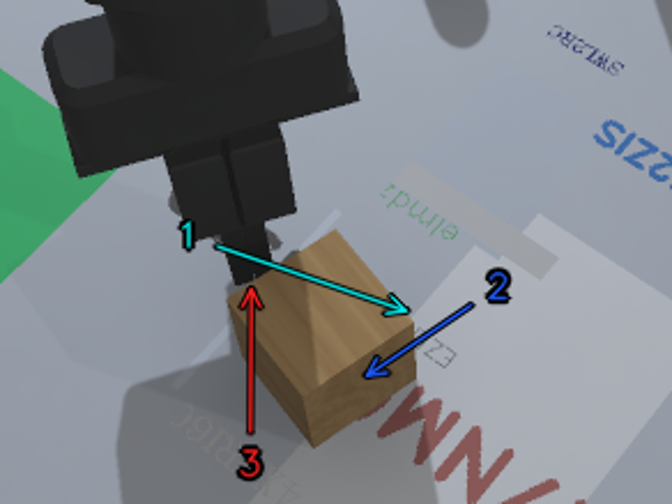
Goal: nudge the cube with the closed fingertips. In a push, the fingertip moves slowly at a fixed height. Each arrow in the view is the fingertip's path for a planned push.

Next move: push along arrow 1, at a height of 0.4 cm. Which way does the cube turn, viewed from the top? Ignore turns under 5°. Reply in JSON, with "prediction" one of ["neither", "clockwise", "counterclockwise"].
{"prediction": "clockwise"}
